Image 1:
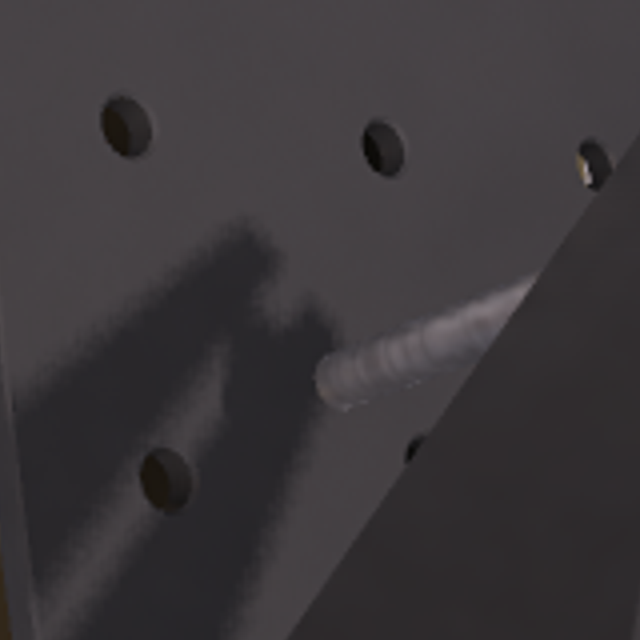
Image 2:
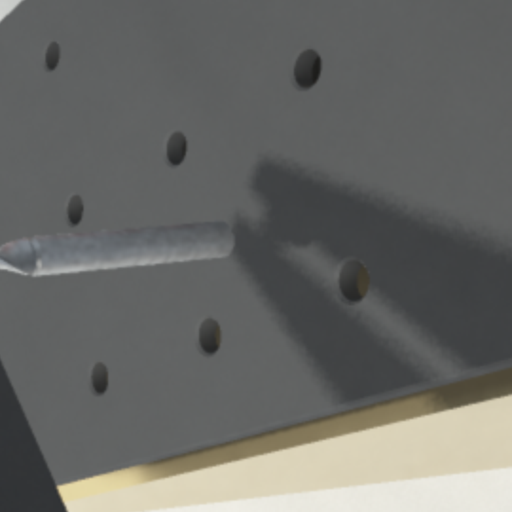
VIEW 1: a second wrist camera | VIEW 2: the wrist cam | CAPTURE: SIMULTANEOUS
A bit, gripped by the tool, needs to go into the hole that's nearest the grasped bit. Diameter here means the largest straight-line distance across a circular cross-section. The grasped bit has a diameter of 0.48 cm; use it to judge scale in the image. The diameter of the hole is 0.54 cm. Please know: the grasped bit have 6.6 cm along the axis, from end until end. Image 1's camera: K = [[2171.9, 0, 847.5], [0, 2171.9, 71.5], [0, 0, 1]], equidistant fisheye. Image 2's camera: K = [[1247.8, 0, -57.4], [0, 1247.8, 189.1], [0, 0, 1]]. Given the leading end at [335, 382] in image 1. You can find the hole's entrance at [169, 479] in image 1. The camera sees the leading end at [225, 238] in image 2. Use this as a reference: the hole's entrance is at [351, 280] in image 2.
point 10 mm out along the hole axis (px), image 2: [292, 279]
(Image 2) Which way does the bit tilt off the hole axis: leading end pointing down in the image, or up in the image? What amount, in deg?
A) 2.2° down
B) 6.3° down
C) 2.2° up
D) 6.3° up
D
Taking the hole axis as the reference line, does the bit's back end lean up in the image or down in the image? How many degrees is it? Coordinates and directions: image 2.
down, 6.3°
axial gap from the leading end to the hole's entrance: 0.0148 m
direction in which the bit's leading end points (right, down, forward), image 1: [-0.73, 0.32, 0.61]
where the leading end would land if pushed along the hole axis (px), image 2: [311, 242]
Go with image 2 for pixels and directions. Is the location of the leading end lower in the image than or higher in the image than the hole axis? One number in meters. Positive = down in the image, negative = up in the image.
-0.0049
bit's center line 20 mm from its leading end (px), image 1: [485, 325]
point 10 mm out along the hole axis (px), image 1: [242, 462]
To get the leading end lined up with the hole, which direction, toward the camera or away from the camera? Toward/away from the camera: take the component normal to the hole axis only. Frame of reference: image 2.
toward
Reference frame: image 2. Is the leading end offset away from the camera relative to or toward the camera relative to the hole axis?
away
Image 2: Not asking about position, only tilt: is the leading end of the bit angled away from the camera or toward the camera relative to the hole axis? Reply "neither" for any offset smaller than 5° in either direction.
neither
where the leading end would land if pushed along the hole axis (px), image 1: [225, 411]
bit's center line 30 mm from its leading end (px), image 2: [26, 257]
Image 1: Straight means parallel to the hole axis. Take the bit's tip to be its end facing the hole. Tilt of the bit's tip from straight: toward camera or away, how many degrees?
Away, 5.3°
